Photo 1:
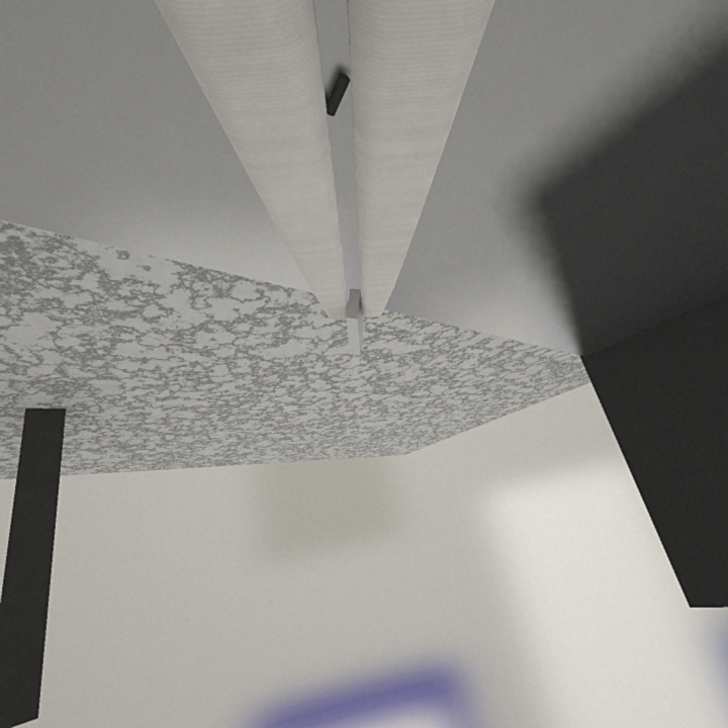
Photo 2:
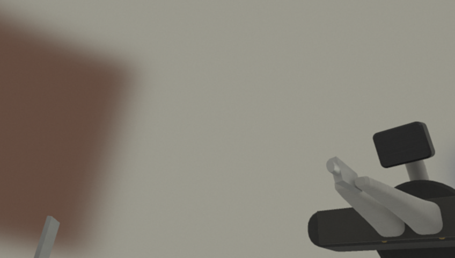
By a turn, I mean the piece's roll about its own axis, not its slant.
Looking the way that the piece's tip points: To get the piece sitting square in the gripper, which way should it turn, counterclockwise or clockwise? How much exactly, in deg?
Counterclockwise, 10°

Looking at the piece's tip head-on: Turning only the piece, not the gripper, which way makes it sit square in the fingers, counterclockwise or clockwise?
Clockwise

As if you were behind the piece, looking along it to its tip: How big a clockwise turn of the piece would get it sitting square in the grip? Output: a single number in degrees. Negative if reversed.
-10

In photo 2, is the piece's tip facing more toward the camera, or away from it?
Toward
